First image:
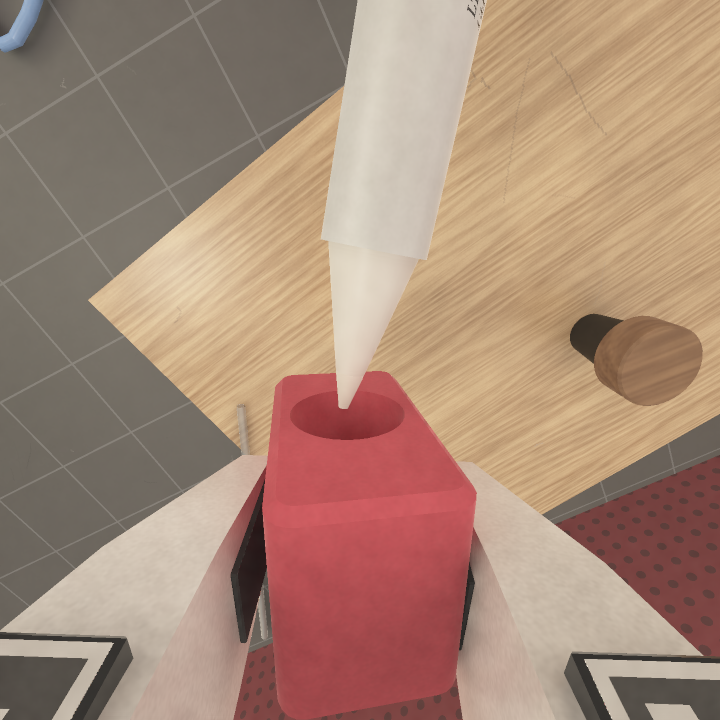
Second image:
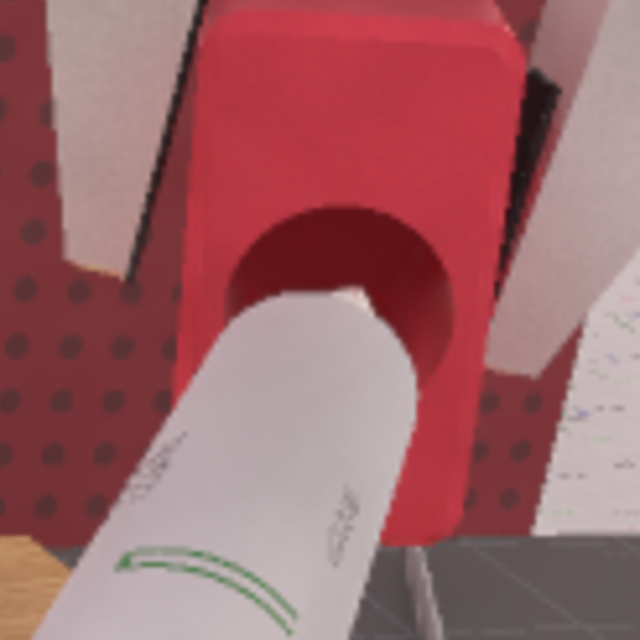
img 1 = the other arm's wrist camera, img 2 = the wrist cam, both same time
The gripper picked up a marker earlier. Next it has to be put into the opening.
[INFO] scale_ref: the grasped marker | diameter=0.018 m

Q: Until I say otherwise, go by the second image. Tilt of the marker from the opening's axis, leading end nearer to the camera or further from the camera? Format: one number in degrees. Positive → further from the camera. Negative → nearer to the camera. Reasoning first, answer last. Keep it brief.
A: Leading end at [354, 296]
50 mm back along its center line: [266, 488]
If it were straight, that would be at [387, 508]
The difference has a component of 31.5 px nearer to the camera
At about 12.24 px/mm, that's 31.5 / 12.24 = 2.6 mm
Its back end leans asin(2.6 / 50) = 3° that way, so its leading end points further from the camera
Answer: +3
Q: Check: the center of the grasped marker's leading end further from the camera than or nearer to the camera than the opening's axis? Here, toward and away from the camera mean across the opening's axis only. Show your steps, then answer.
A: The second image: leading end at [354, 296], opening at [337, 316]
The first image: leading end at [343, 407], opening at [347, 411]
Let g be the gap along the axis, d the offset away from the second image's camera, and s the offset to the right in the second image
s ≈ 1.9 mm
In the second image it looks -1.7 mm out along the axis: 0.33 g + 0.95 d - 0.01 s = -1.7
In the first image it looks 0.9 mm out along the axis: 0.91 g + 0.4 d - 0.15 s = 0.9
Solving: g = 2.5 mm, d = -2.6 mm
Answer: Nearer
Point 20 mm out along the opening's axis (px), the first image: [347, 311]
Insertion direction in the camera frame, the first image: [-0.01, 0.95, 0.30]
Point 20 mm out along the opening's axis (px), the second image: [347, 389]
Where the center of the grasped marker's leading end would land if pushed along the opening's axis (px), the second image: [353, 288]
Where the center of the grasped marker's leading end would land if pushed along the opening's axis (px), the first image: [343, 418]
